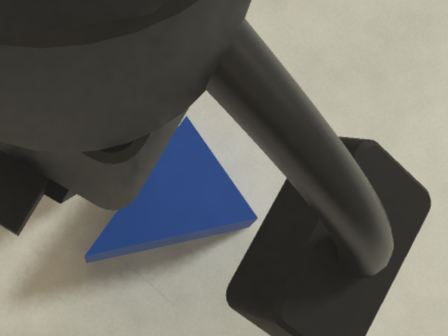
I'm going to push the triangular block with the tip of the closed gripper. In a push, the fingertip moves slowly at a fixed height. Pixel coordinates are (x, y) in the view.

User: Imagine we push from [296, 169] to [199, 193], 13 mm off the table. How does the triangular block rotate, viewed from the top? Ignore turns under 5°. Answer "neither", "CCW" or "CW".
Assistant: neither
